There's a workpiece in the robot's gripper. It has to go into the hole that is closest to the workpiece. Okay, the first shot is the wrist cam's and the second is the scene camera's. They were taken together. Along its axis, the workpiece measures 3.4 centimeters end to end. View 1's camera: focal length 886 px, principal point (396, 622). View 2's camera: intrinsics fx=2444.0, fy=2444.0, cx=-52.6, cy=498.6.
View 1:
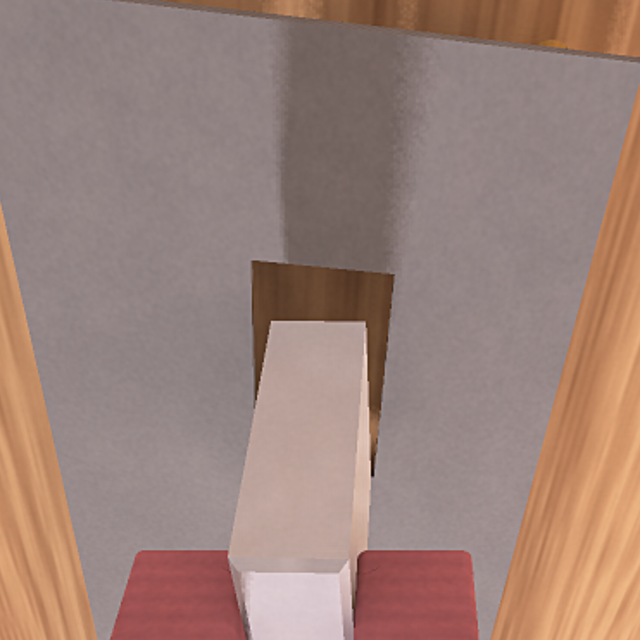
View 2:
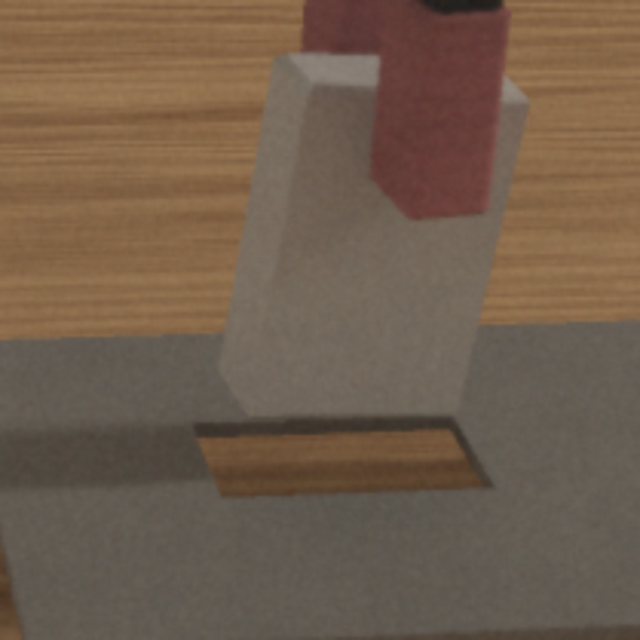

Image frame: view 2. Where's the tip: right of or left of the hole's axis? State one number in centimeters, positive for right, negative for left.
-0.11
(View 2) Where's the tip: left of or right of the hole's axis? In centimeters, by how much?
Left, 0.11 cm
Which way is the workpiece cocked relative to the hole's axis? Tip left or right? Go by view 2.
Left
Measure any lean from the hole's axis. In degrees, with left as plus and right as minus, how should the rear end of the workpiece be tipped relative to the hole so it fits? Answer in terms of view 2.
+5°
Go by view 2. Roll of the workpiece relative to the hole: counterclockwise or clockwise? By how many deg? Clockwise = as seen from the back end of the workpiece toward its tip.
Counterclockwise, 6°
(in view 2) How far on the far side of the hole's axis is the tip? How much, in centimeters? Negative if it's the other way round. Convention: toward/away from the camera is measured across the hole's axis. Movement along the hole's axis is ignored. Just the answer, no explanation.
0.09
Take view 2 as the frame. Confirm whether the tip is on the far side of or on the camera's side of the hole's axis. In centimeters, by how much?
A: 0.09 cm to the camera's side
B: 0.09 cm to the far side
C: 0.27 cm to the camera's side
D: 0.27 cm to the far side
B
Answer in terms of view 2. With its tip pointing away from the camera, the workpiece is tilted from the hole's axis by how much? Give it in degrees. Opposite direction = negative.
-1
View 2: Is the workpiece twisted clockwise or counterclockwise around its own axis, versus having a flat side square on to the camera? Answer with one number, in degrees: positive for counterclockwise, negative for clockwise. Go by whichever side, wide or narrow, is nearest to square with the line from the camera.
25
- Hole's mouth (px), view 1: (318, 379)
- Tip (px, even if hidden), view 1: (325, 402)
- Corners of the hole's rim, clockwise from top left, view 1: (250, 260), (394, 274), (373, 477), (255, 467)
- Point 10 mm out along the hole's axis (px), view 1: (312, 429)
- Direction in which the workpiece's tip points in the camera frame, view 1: [0.02, -0.79, 0.61]
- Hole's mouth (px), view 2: (340, 455)
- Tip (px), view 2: (335, 399)
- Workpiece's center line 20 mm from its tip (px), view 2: (373, 211)
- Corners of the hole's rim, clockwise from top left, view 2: (191, 423), (452, 414), (495, 487), (220, 498)
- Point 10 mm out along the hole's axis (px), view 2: (350, 364)
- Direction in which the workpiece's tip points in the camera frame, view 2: [-0.10, 0.86, 0.50]
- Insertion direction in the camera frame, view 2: [-0.02, 0.87, 0.50]
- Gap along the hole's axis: 0.57 cm
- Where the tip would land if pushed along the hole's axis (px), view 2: (329, 449)
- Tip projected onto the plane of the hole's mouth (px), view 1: (328, 374)
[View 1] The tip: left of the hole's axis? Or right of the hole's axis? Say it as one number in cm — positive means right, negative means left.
0.11
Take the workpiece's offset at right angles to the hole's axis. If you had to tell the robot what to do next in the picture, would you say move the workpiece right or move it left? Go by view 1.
I'd say move it left.
